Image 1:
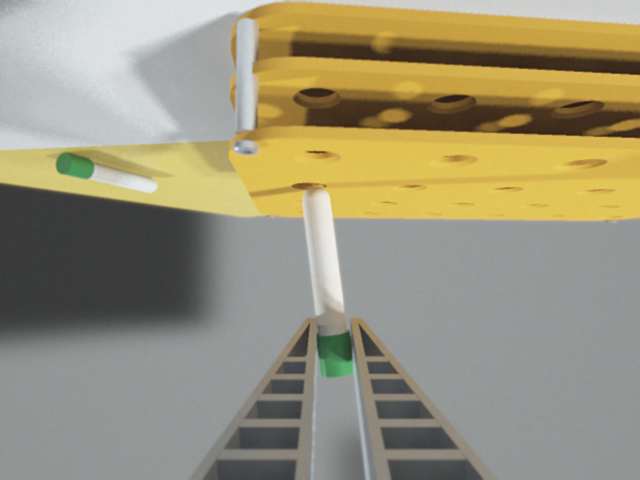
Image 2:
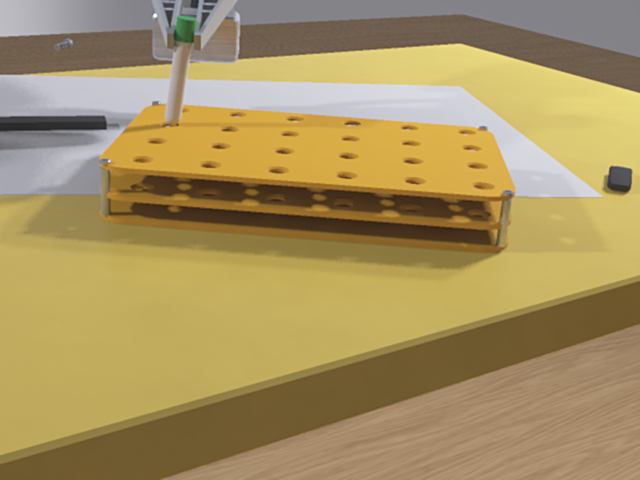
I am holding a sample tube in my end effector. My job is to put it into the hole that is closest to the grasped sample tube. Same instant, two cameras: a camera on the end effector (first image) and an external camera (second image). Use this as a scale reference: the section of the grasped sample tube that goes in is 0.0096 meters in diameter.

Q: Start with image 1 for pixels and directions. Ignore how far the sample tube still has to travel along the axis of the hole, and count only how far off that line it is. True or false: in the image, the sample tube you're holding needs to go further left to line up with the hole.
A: True

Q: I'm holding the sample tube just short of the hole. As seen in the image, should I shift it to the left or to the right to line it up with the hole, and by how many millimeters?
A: To the left, 1.9 mm

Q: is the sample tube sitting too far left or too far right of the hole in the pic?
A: too far right

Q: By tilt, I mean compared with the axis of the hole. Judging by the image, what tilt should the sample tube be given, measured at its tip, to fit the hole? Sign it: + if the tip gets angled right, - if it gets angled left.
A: 7°

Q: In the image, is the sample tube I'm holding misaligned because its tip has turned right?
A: No

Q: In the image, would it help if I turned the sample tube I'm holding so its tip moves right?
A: Yes
